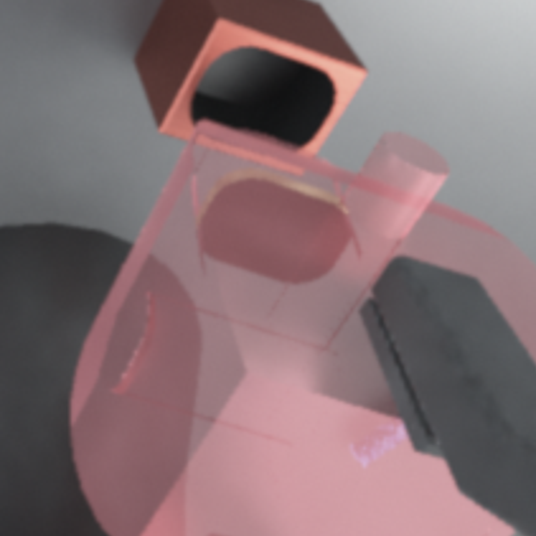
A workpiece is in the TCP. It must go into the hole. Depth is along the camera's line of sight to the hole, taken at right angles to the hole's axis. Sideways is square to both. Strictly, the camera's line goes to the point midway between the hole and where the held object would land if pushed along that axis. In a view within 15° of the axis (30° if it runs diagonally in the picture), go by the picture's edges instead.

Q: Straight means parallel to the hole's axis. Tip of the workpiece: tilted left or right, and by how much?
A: Right by 6°

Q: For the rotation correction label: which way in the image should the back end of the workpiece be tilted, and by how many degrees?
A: Right, 6°

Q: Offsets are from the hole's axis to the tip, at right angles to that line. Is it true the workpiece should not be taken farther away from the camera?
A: Yes

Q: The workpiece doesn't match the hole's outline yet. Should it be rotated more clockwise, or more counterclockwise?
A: It should be rotated more clockwise.

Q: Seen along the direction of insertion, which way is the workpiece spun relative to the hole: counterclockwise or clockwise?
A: It's spun counterclockwise.

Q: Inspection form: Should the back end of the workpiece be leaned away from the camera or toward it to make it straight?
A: The back end should be leaned 6° away from the camera.

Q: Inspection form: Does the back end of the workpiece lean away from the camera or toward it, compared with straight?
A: The back end leans 6° toward the camera.

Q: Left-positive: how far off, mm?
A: 5.2 mm
